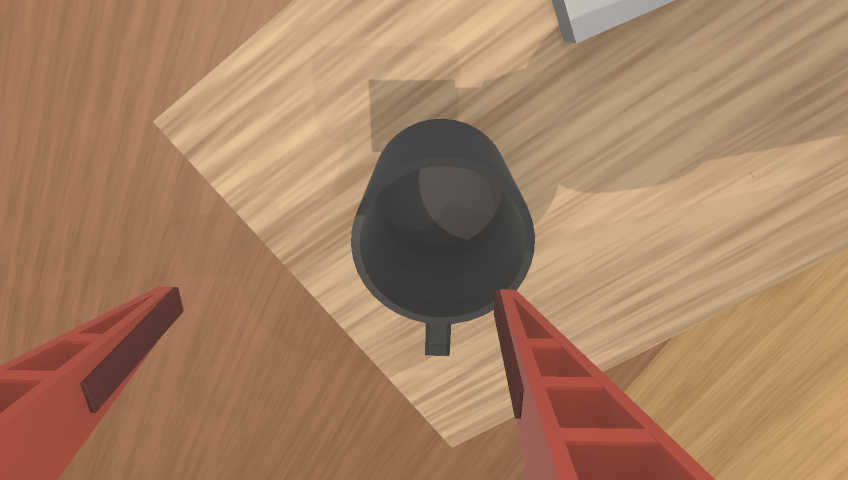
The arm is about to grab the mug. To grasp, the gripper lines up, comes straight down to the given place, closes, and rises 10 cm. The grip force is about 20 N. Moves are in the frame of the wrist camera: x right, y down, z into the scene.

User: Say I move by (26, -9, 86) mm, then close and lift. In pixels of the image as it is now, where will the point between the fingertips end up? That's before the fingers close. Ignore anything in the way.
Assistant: (429, 255)

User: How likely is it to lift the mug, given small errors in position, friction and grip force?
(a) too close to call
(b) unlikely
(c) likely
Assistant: a

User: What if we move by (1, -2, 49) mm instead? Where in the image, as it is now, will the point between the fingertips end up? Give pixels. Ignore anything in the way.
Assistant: (363, 279)

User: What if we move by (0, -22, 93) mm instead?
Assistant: (373, 227)

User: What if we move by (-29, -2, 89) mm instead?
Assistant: (307, 271)

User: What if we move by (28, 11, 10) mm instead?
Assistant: (441, 332)

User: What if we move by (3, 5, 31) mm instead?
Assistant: (362, 305)

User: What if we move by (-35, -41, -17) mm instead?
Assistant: (175, 134)

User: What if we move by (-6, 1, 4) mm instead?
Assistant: (315, 304)

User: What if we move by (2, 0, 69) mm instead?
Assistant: (372, 279)
